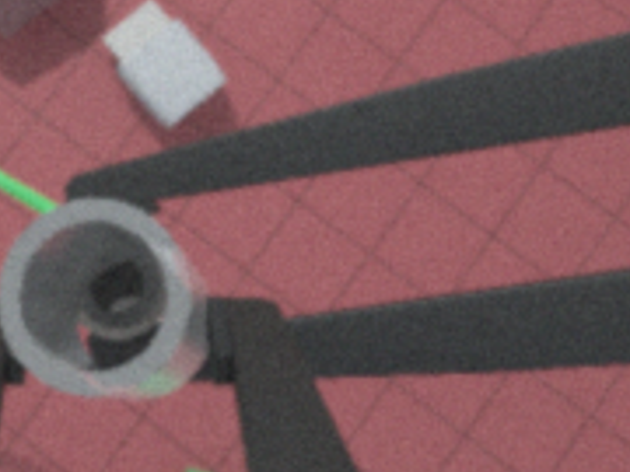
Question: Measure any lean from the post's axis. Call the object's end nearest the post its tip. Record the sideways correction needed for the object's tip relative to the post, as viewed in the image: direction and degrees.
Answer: Left, 6°

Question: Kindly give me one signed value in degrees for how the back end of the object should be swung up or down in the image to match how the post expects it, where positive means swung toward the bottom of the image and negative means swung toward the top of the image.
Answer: +8°

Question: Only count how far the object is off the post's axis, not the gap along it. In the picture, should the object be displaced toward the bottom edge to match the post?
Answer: No

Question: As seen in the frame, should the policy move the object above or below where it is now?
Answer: Above

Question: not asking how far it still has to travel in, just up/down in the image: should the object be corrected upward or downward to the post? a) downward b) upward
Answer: b

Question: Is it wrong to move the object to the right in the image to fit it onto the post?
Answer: Yes
